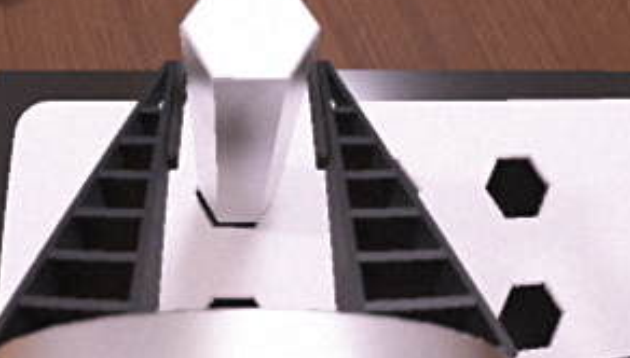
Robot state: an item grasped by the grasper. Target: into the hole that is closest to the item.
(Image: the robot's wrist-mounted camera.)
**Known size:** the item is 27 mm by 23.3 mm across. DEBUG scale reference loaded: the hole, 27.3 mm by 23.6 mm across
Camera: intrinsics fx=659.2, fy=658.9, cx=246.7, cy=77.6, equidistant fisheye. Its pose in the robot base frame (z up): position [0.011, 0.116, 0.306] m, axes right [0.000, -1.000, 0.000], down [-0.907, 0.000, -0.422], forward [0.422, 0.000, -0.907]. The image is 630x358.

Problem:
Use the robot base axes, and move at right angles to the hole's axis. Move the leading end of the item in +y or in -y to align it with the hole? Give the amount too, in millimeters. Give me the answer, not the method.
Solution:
+y, 2 mm
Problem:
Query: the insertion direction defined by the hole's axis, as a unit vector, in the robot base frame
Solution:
[0.00, 0.00, -1.00]
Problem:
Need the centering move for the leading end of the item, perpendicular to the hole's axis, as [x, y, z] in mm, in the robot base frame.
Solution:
[0.1, 1.5, 0.0]
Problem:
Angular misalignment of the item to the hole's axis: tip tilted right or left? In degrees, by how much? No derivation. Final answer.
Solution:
Left, 2°
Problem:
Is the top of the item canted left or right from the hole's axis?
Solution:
Right
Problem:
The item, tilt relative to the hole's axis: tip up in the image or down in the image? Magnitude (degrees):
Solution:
Down, 1°
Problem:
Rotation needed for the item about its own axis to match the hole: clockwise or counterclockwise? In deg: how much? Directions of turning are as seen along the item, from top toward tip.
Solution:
0°
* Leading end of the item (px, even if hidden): x=238, y=189
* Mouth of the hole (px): x=234, y=192
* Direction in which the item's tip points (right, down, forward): [-0.03, 0.44, 0.90]
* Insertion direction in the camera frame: [0.00, 0.42, 0.91]
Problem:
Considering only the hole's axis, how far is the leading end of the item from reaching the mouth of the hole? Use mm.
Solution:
Unclear when looking along the axis: roughly 0 to 8 mm. A side view would help.
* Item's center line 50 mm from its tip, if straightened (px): x=236, y=141
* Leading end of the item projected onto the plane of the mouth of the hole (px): x=238, y=193
